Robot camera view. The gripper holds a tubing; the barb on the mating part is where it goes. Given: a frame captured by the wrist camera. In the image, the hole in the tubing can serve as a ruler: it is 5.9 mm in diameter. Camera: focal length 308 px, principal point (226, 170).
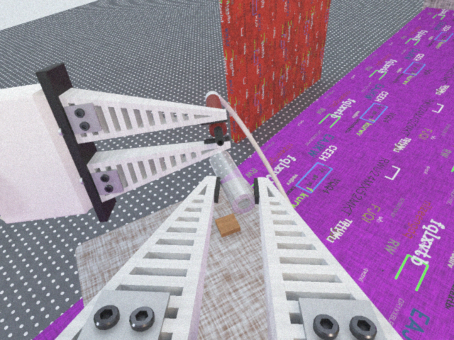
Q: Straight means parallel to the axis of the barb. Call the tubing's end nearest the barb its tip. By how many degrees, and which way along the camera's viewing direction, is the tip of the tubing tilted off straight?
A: 6° toward the camera
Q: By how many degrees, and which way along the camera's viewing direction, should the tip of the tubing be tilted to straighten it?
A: 6° away from the camera
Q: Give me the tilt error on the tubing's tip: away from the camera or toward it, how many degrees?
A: Toward the camera, 6°
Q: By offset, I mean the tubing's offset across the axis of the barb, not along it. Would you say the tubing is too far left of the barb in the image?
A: Yes
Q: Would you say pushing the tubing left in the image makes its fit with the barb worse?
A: Yes
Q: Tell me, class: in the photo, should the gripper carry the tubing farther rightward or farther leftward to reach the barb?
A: It should carry it farther rightward.
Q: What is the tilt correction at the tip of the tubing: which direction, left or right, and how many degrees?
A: Right, 11°
